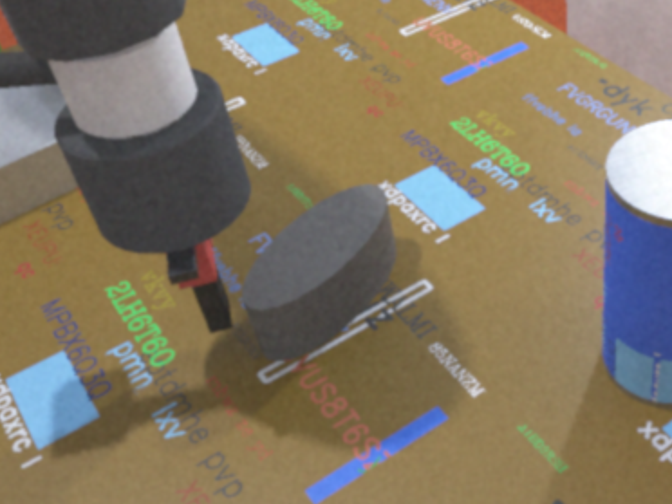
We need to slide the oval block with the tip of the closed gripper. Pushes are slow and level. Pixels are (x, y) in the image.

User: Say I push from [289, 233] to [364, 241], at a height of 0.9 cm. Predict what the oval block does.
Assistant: It slides, and turns clockwise by about 30° (seen from above).
